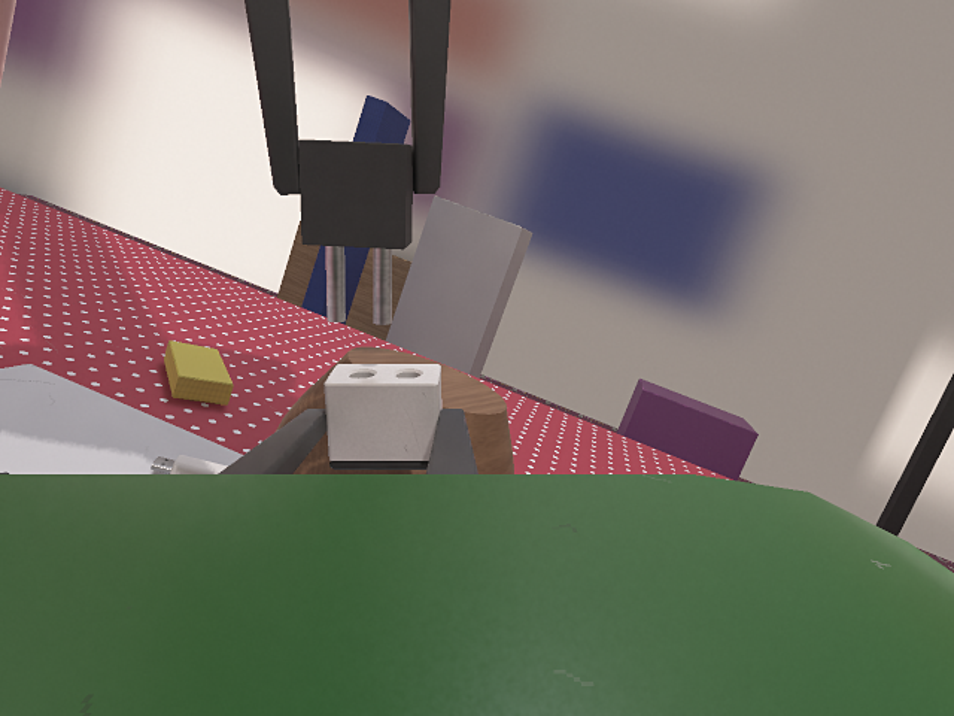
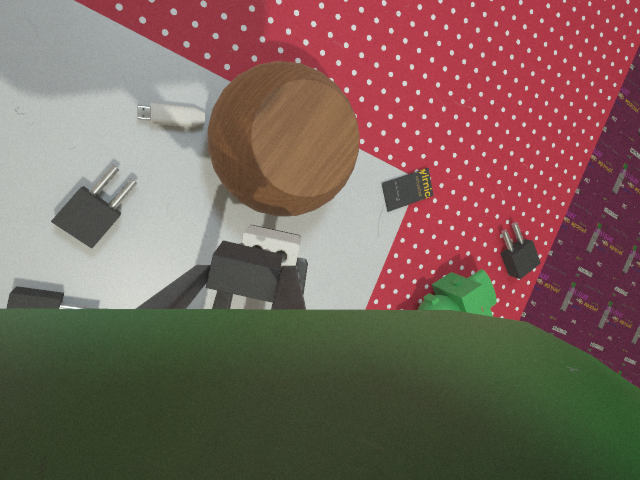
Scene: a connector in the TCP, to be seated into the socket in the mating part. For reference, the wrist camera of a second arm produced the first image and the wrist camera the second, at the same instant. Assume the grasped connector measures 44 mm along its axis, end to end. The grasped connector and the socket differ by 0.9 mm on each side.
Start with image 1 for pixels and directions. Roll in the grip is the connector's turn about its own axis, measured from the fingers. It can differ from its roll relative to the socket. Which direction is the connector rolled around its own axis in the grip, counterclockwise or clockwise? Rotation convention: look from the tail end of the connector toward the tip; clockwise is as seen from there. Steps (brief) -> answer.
Across its tip, its midline runs from (327, 319) to (391, 323)
Square in the fingers, that would run from (326, 321) to (391, 321)
So it's rolled about 14° clockwise
Answer: Clockwise

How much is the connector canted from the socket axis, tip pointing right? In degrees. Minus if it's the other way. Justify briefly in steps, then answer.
Tip at (359, 321)
30 mm back along its center line: (358, 202)
If it were straight, that would be at (353, 202)
The difference has a component of 5.5 px right
At about 4.13 px/mm, that's 5.5 / 4.13 = 1.3 mm
Its tail end leans asin(1.3 / 30) = 2° that way, so its tip points left
Answer: -2

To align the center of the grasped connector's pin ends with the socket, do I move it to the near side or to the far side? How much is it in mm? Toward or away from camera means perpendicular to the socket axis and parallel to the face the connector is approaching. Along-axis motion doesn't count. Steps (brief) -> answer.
Image 1: tip at (359, 321), socket at (384, 373)
Image 2: tip at (253, 250), socket at (268, 254)
Let g be the gap along the axis, d the offset away from image 1's camera, and s the offset to the right in image 1
s ≈ -5.9 mm
In image 1 it looks 13.7 mm out along the axis: 0.95 g + 0.32 d + 0.01 s = 13.7
In image 2 it looks 0.9 mm out along the axis: 0.26 g - 0.91 d - 0.31 s = 0.9
Solving: g = 12.9 mm, d = 4.7 mm
Answer: Near side, 4.7 mm

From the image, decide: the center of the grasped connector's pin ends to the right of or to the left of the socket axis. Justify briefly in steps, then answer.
Tip at (359, 321), socket at (384, 373)
Gap along the axis ≈ 12.9 mm
Pushed straight in, it lands at (361, 368)
Its miss has a component of 22.6 px left
Scale that way ≈ 3.87 px/mm
Offset = 22.6 / 3.87 = 5.8 mm
Answer: Left
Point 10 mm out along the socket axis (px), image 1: (383, 336)
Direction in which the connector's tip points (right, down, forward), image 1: [-0.04, 0.96, 0.28]
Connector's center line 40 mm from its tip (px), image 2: (244, 275)
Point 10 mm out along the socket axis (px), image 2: (266, 259)
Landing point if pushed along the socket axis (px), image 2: (256, 244)
